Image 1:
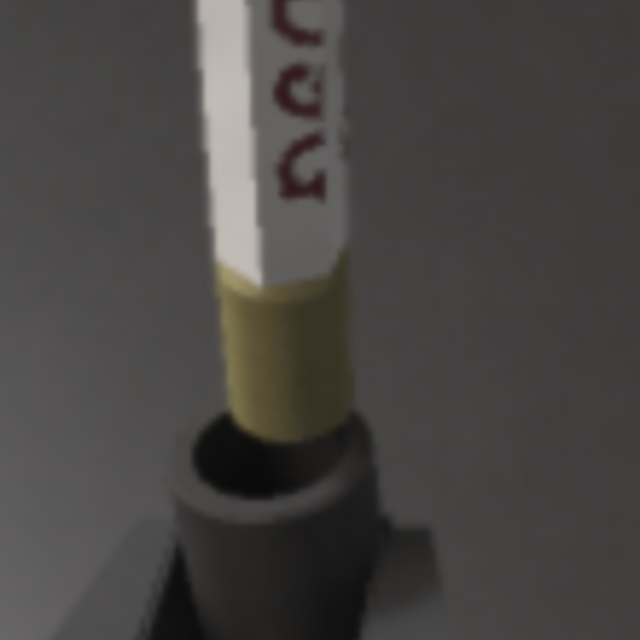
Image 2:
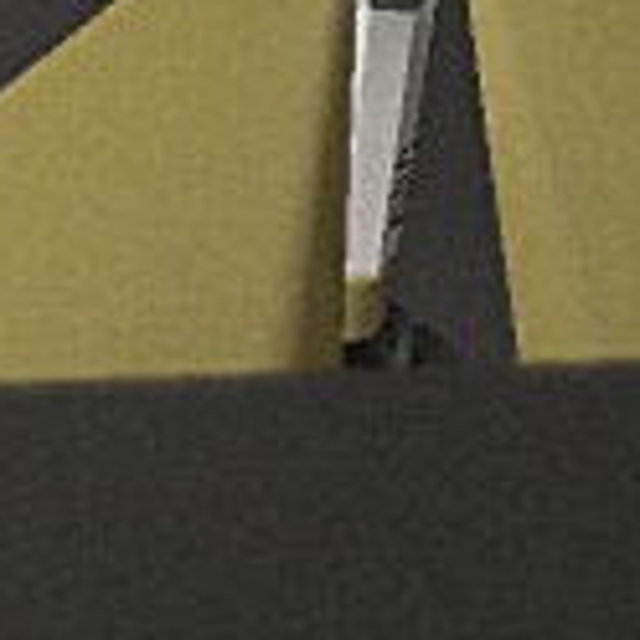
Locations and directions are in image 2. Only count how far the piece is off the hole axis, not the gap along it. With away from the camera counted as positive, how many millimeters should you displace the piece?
-2.8 mm

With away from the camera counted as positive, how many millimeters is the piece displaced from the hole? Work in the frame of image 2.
2.8 mm

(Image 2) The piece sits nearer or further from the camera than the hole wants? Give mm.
Further, 2.8 mm.

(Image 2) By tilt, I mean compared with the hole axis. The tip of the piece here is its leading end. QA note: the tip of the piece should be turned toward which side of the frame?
Right

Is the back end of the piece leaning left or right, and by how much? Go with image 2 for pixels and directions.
Right, 5°
